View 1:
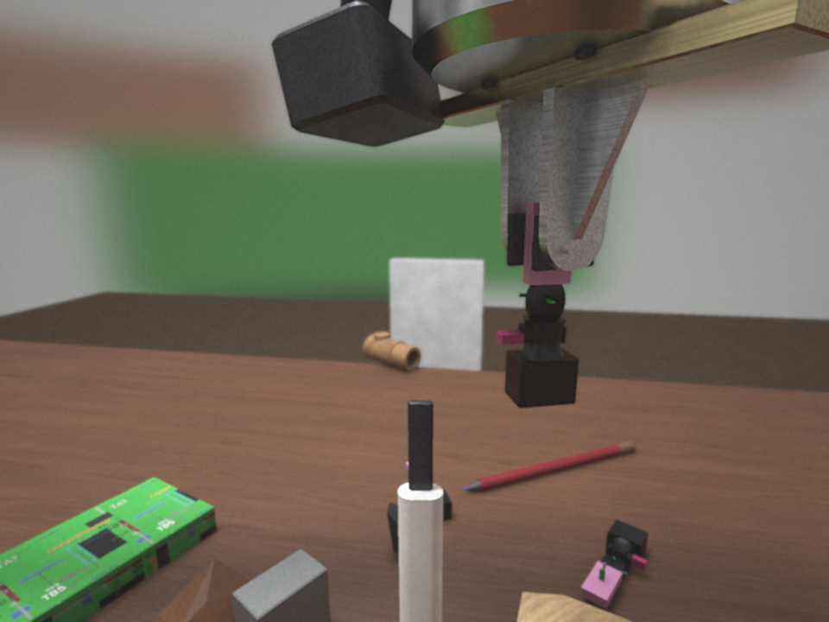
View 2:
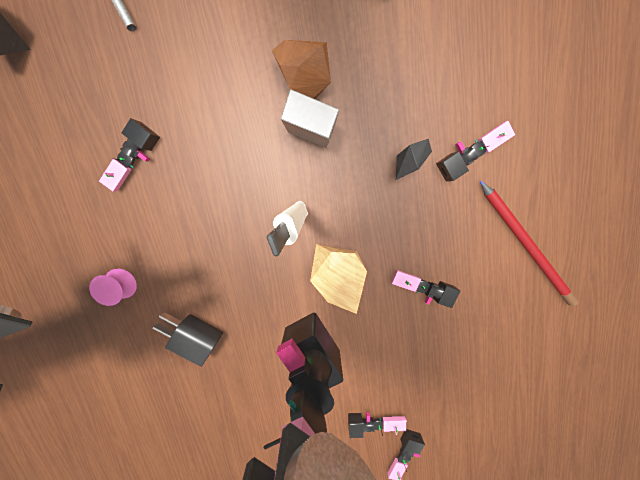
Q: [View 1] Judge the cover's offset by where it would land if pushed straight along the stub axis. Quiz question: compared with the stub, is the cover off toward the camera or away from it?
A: Away from it
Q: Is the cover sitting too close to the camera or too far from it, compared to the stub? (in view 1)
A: Too far
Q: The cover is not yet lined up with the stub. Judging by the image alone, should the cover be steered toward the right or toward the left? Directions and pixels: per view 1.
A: Toward the left
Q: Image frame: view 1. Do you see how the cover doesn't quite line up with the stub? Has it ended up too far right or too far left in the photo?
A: It's ended up too far right.
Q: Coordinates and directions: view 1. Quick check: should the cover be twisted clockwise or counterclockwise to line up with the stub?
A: clockwise
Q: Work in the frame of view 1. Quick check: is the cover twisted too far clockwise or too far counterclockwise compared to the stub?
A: counterclockwise
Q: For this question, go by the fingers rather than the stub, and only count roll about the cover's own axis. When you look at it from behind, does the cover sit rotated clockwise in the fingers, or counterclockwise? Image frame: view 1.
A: clockwise
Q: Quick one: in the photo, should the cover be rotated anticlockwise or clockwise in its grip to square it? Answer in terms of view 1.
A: It should be rotated anticlockwise in its grip.
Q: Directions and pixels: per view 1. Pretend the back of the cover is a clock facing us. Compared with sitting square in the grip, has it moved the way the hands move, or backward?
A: It has moved the way the hands move, 18°.
